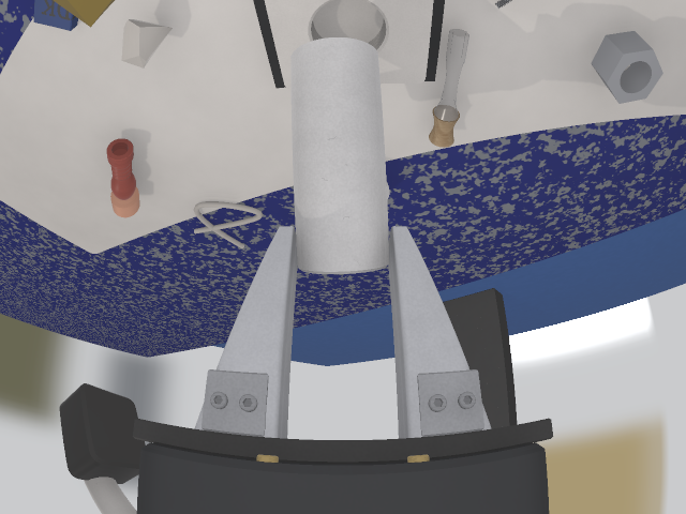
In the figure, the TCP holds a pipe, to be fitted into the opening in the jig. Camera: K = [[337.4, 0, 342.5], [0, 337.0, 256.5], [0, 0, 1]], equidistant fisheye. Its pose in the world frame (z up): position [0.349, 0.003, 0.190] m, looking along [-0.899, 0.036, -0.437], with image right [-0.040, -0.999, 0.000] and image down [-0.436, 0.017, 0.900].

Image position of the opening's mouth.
(348, 31)

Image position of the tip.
(334, 58)

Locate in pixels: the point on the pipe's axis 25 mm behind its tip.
(337, 118)

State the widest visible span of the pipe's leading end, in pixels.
87

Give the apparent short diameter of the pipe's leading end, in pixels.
37

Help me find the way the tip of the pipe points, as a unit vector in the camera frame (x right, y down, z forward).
[-0.04, -0.99, -0.12]

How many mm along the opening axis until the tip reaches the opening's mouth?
27 mm

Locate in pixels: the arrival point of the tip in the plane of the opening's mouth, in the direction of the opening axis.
(335, 29)

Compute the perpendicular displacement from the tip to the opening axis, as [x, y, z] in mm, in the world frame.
[-1.7, -5.6, 0.0]

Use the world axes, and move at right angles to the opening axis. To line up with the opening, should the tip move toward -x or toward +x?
-x

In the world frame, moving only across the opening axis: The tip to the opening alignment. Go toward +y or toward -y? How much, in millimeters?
6 mm -y

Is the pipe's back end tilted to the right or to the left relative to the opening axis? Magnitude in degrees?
3 degrees right

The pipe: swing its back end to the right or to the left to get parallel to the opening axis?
left

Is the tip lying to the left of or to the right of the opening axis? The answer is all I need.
left

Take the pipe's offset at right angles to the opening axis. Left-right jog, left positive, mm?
-6 mm

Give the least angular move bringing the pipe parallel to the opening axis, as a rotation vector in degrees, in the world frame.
[-1, 33, 0]

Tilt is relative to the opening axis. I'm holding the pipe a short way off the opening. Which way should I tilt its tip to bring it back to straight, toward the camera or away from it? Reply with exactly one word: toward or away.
away
